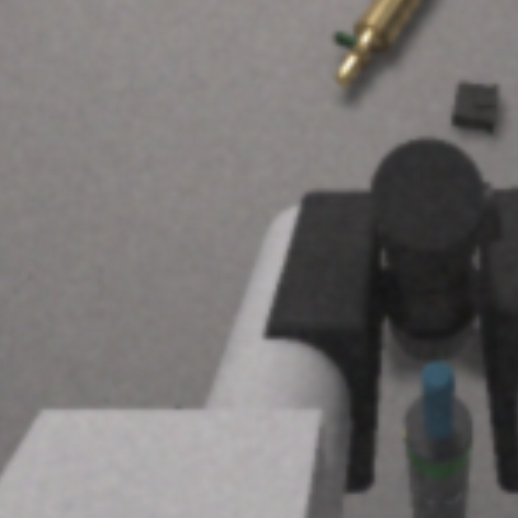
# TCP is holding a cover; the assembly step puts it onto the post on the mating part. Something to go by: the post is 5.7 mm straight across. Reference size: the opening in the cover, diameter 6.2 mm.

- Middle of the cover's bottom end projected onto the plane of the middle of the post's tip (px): (432, 367)
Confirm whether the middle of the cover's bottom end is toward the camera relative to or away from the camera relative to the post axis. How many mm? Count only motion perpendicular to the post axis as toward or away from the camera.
Away, 1.5 mm
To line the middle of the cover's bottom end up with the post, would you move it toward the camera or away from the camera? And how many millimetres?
Toward, 1.5 mm
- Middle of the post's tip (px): (437, 376)
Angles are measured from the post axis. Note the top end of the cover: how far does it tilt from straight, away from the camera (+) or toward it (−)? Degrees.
-14°
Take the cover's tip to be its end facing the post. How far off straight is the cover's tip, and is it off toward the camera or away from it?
14°, away from the camera
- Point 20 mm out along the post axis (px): (437, 329)
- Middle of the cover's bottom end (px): (431, 317)
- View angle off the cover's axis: 9°
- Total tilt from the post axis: 14°
